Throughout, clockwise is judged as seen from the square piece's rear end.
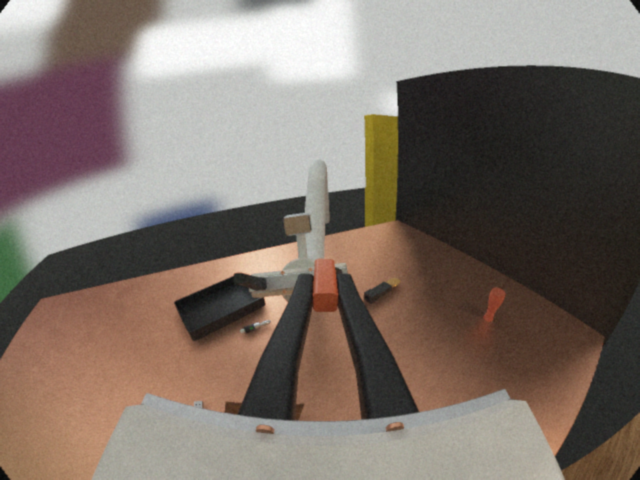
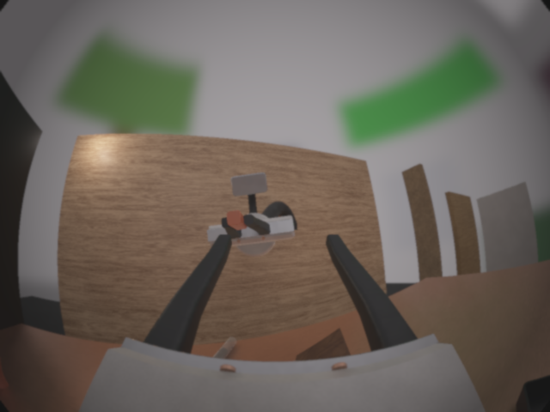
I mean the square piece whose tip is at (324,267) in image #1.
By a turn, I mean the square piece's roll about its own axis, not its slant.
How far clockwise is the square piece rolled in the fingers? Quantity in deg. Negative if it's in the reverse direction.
1

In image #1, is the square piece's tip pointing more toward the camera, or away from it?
Away
